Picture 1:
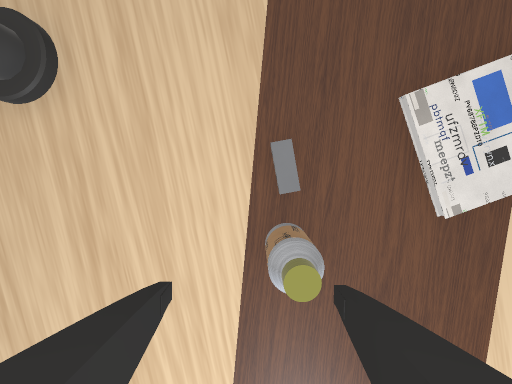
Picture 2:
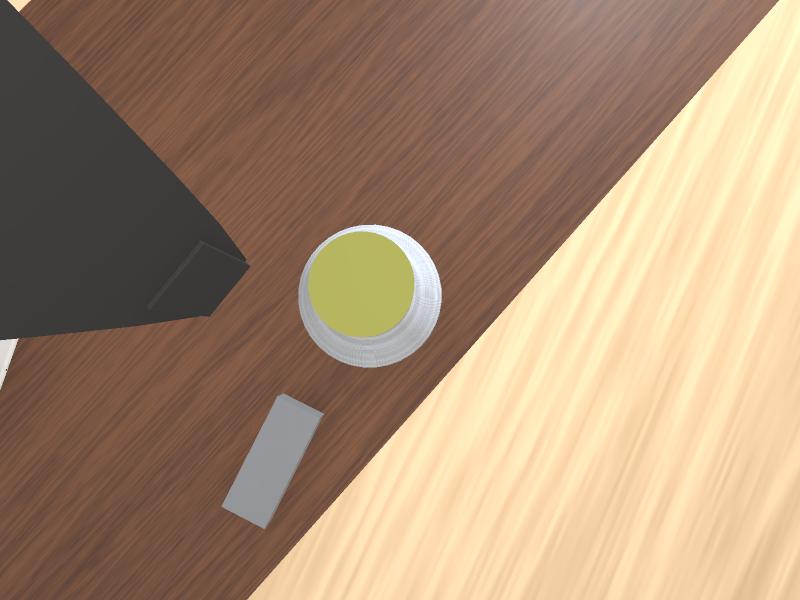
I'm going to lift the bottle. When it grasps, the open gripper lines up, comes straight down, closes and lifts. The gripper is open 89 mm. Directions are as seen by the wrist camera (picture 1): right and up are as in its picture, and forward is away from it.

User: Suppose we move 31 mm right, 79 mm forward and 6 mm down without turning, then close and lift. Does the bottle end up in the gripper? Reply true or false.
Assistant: true
